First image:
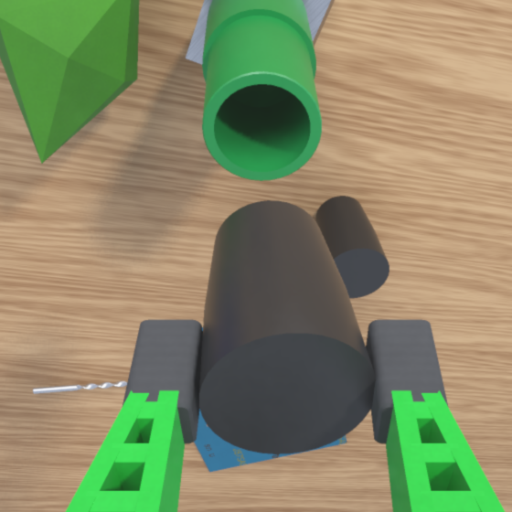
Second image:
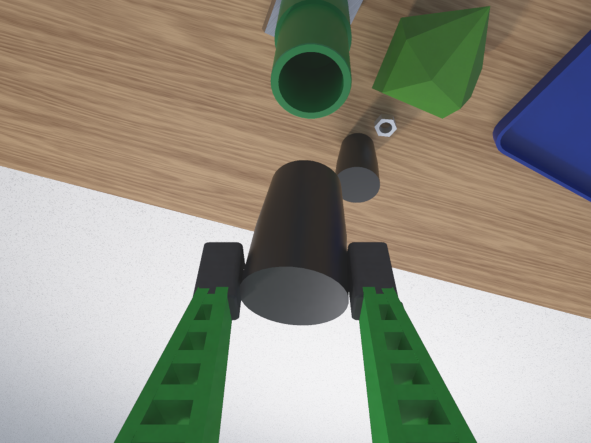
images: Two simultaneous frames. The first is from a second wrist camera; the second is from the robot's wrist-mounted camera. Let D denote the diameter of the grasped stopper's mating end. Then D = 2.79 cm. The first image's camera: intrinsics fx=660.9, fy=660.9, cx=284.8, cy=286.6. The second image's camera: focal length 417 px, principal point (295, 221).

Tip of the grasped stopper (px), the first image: (268, 247)
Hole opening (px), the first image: (262, 130)
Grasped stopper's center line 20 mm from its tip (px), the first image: (276, 306)
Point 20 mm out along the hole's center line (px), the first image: (264, 165)
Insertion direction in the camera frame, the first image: [-0.05, -0.66, 0.75]
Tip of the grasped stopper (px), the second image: (306, 186)
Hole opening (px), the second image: (310, 83)
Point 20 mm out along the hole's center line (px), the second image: (309, 108)
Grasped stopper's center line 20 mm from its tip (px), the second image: (300, 232)
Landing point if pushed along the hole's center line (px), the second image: (310, 94)
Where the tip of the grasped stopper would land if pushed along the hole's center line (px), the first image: (262, 115)

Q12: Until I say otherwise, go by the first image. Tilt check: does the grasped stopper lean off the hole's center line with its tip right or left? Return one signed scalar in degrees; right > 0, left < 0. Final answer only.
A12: -3

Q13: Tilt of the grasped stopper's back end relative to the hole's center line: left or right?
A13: Right

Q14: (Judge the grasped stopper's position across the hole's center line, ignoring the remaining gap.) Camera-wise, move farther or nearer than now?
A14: Farther

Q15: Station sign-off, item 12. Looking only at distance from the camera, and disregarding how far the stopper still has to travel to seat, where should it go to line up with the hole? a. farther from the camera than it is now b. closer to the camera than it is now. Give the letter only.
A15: a

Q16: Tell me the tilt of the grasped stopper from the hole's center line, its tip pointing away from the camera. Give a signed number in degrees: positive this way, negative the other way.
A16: 2

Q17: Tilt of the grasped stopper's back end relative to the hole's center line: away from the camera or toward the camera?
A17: Toward

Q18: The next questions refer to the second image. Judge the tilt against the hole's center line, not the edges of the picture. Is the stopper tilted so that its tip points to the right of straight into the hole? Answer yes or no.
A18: yes

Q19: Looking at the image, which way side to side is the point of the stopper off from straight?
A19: Right
